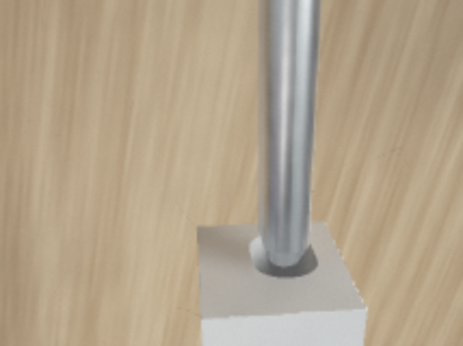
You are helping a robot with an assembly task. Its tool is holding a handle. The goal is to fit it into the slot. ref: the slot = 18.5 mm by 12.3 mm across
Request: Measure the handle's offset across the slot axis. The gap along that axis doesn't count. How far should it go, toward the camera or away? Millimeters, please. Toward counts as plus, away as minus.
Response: -5.7 mm
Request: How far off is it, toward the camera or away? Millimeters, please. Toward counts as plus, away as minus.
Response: +5.7 mm
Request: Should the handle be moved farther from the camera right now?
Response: Yes
